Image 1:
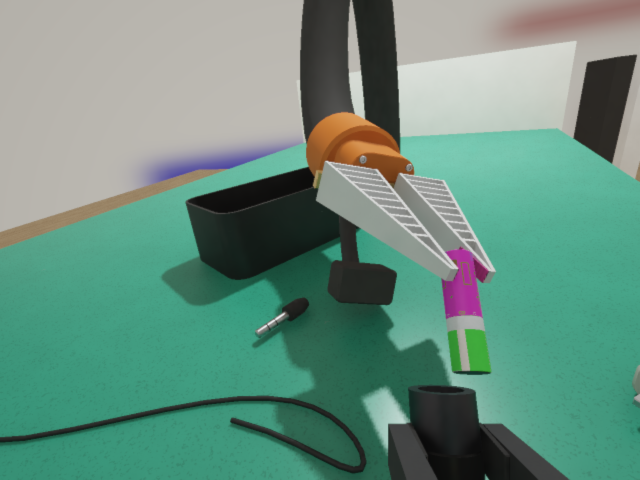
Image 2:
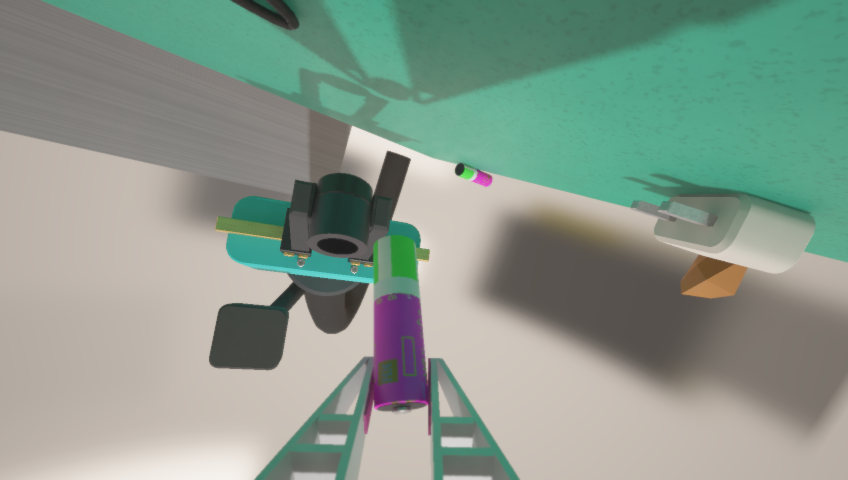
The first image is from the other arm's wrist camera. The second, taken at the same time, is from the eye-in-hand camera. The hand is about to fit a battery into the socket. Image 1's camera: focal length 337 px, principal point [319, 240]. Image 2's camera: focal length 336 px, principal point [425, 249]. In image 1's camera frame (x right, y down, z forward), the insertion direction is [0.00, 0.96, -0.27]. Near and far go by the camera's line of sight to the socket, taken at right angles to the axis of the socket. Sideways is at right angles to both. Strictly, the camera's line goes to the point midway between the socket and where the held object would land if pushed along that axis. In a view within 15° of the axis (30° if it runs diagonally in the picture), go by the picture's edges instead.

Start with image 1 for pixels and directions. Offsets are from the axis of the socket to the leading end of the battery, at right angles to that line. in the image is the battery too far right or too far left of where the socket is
too far right

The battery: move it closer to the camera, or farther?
Closer

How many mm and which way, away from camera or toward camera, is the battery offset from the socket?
21.0 mm away from the camera.

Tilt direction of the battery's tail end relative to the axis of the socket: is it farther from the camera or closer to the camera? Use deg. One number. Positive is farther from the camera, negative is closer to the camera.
+11

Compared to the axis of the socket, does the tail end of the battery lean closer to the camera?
no
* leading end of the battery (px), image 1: [471, 373]
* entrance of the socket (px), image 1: [440, 389]
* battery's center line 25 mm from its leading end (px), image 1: [462, 309]
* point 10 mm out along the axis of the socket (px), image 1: [438, 358]
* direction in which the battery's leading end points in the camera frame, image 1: [-0.05, 0.90, -0.44]
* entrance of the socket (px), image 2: [337, 246]
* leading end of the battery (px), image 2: [394, 246]
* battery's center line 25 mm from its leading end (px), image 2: [397, 316]
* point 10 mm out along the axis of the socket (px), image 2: [334, 272]
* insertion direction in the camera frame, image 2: [0.02, -0.92, 0.40]
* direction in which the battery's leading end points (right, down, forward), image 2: [-0.09, -0.84, 0.54]
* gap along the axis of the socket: 3.5 mm
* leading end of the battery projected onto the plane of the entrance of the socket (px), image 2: [395, 237]
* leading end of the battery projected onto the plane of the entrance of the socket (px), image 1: [472, 382]
